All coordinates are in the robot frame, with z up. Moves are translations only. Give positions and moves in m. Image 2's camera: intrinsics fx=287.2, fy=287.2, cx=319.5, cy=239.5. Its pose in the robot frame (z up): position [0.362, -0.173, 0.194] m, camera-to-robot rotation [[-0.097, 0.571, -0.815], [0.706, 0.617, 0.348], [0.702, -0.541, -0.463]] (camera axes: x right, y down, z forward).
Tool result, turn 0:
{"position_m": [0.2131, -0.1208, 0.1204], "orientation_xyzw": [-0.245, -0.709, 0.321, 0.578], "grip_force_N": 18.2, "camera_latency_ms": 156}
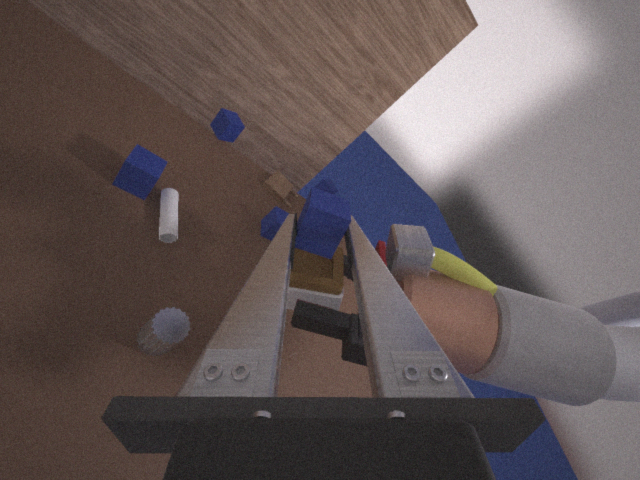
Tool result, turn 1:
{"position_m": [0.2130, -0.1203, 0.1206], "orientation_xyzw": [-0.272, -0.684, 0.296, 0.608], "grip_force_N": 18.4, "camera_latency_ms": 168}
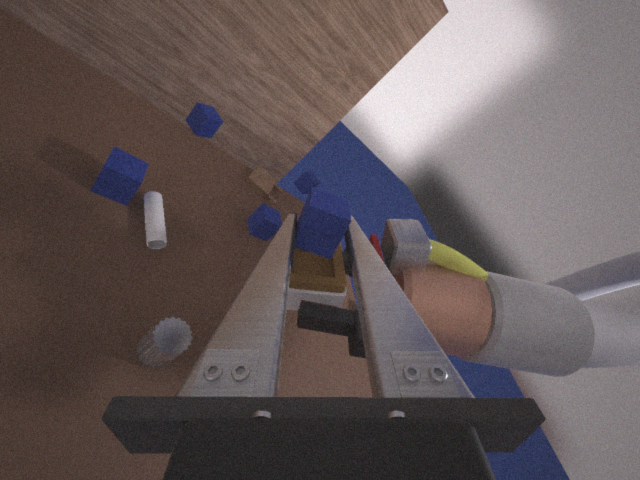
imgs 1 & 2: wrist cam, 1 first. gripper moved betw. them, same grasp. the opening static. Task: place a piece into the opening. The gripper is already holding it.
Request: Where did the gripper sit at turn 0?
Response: [0.2131, -0.1208, 0.1204]

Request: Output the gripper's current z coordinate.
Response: 0.1206 m

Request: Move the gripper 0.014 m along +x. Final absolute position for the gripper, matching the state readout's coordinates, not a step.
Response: [0.2270, -0.1203, 0.1206]

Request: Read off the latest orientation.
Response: [-0.272, -0.684, 0.296, 0.608]
